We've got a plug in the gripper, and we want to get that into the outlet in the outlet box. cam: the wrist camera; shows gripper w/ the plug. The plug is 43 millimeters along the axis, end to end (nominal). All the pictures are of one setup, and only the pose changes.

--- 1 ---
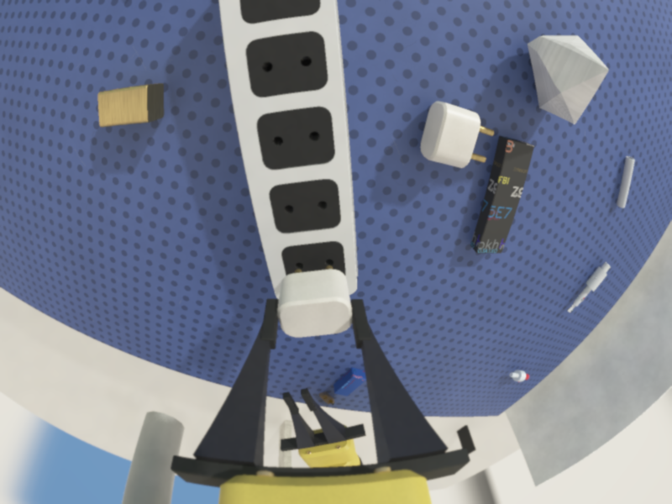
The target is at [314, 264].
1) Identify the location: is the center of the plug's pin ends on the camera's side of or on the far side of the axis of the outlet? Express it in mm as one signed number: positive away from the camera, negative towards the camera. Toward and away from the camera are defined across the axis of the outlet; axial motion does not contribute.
0.1
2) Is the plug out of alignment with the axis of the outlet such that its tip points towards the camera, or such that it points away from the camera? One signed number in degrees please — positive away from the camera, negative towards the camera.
0
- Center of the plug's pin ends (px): [313, 269]
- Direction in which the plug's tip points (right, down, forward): [-0.08, -0.53, 0.84]

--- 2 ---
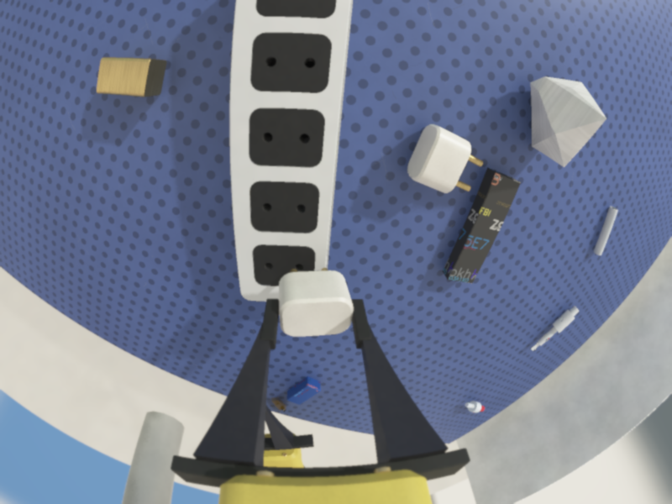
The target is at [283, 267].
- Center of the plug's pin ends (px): [309, 270]
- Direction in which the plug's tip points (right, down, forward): [-0.16, -0.51, 0.84]

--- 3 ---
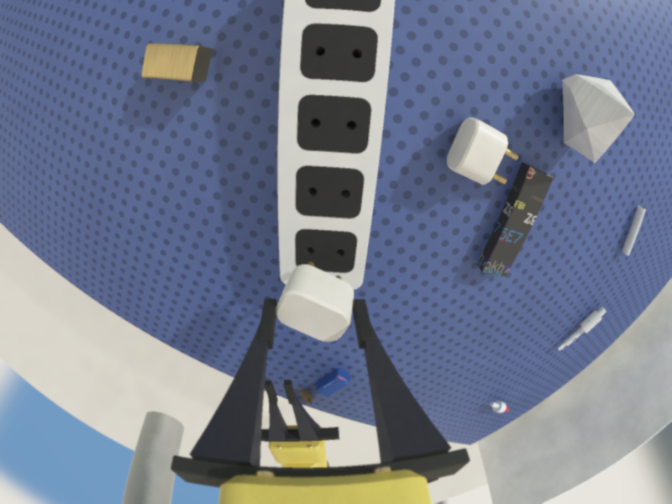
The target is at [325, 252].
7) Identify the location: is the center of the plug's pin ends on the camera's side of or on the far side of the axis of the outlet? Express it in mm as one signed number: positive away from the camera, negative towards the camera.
7.4
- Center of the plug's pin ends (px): [324, 271]
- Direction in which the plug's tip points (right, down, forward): [0.12, -0.51, 0.85]
